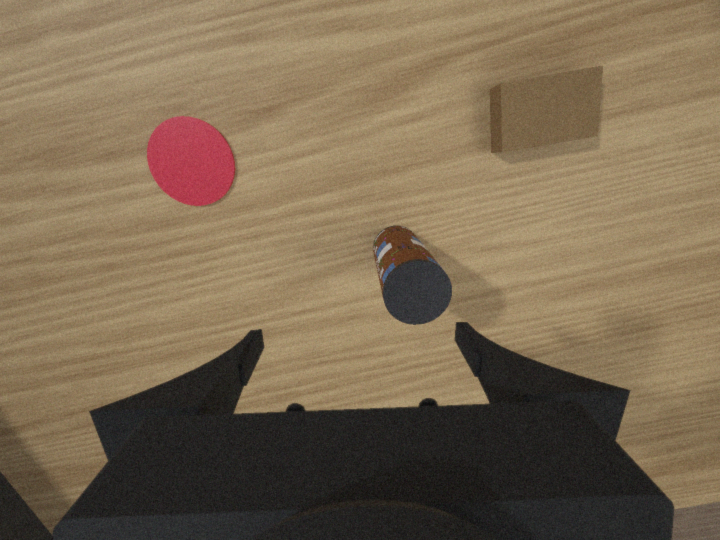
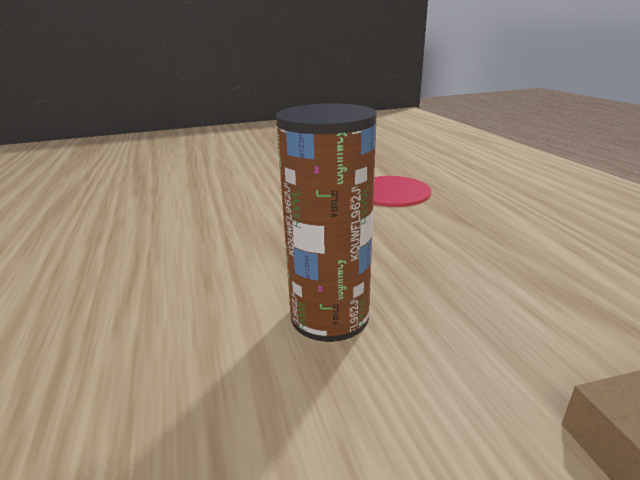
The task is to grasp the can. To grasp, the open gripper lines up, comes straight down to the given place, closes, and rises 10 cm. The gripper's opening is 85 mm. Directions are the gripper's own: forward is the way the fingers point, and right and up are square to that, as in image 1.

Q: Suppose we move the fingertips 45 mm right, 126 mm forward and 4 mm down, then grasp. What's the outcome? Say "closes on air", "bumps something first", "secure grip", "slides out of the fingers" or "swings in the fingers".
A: slides out of the fingers

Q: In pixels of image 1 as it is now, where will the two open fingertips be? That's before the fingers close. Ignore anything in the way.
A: (360, 259) and (464, 255)

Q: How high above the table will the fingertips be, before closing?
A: 108 mm

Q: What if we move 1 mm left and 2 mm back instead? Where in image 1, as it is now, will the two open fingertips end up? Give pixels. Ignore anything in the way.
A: (259, 340) and (453, 333)

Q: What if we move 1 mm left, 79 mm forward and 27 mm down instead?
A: (297, 312) and (418, 308)

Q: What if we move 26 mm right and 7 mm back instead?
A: (321, 344) and (521, 337)

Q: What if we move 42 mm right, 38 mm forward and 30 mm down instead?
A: (358, 346) and (503, 340)

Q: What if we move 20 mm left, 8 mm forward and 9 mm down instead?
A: (228, 347) and (407, 340)

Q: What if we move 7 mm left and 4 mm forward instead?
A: (251, 333) and (437, 326)

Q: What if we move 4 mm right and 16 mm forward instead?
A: (280, 320) and (453, 314)

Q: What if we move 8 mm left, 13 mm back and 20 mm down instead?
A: (241, 395) and (441, 387)
